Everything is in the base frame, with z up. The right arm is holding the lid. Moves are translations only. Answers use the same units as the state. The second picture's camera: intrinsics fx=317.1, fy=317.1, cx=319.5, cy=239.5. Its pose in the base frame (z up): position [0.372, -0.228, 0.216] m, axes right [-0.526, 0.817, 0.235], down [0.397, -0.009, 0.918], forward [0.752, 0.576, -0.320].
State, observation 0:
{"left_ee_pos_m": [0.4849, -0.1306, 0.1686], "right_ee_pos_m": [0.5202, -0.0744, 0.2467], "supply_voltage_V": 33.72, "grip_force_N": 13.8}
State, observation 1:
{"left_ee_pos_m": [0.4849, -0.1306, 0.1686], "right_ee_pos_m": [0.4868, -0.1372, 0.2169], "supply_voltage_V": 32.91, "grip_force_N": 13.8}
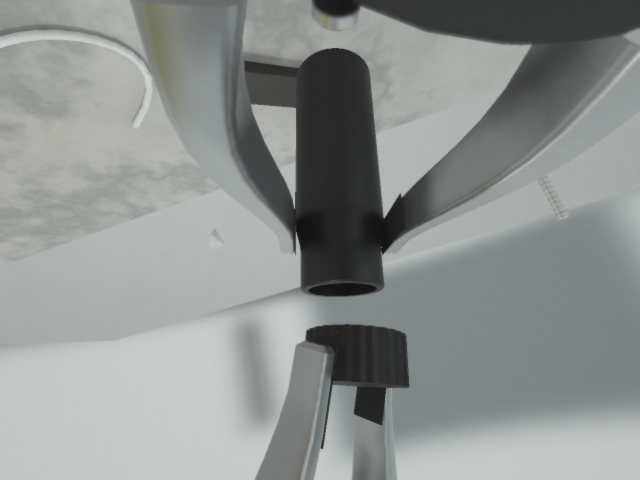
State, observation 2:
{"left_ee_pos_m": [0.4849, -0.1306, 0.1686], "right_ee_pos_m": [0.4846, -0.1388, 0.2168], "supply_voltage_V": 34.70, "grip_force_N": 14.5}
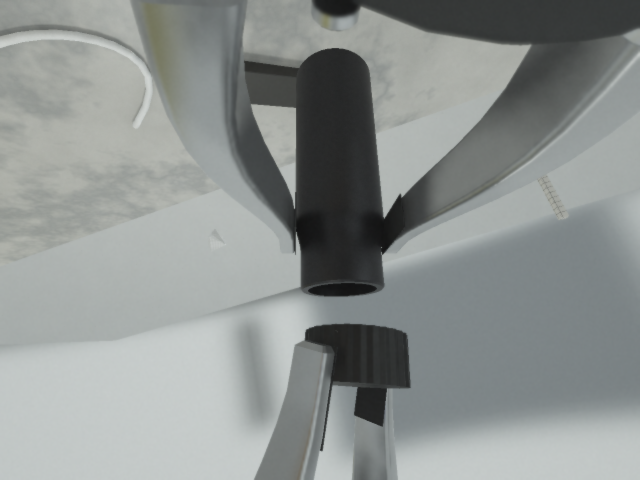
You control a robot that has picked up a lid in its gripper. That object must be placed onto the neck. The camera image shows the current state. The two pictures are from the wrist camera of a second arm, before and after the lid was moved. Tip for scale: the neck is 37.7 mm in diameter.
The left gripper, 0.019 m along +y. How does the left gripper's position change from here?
[0.0000, 0.0190, 0.0000]

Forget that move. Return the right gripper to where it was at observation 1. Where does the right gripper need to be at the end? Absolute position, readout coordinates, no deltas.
[0.4868, -0.1372, 0.2169]
